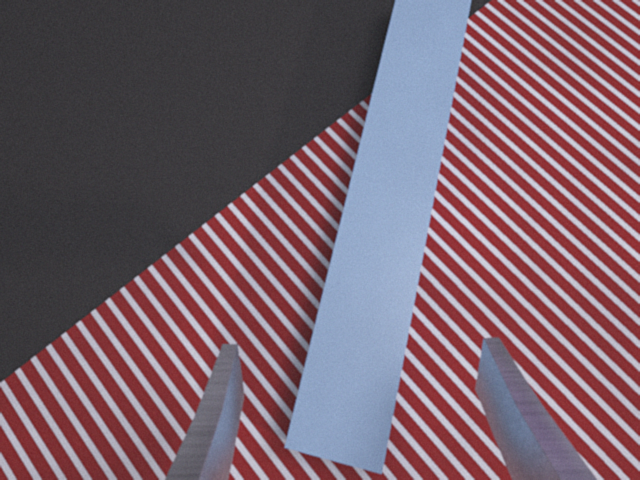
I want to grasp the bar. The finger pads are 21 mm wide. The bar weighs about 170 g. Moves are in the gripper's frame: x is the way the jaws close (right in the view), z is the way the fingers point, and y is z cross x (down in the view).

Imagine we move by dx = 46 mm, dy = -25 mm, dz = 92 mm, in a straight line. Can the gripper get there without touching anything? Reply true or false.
false
